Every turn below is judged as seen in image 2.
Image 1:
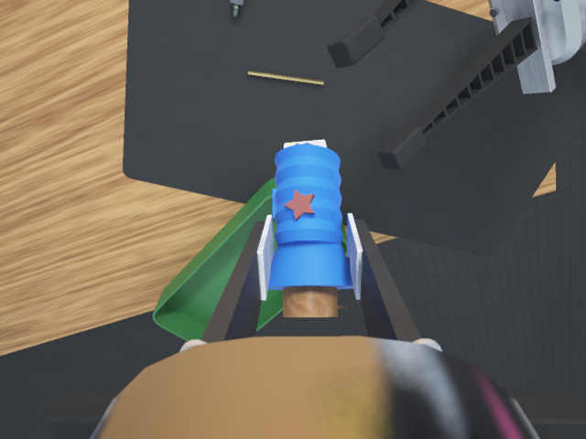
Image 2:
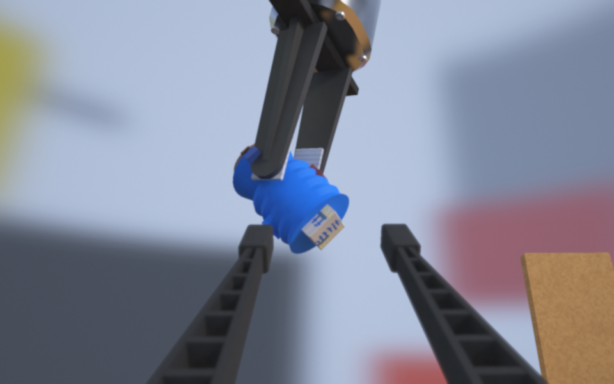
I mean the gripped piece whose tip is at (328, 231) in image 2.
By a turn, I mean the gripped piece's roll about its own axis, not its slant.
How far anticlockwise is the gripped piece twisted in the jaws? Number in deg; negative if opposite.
-8
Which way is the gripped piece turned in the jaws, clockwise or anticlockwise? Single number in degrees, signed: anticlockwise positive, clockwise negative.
-8
